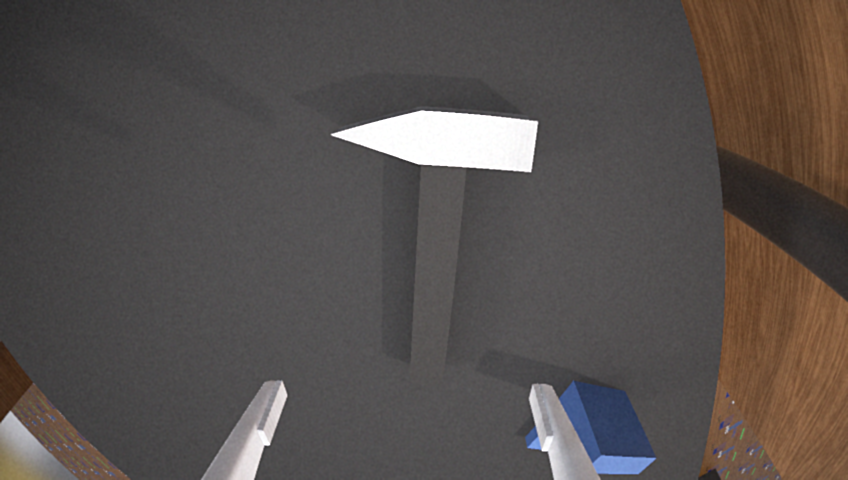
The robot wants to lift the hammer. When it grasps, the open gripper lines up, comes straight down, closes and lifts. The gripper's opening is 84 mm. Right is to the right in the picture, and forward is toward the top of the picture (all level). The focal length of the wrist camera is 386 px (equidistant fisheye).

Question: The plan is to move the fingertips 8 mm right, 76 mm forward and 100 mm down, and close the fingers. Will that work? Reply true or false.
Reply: false
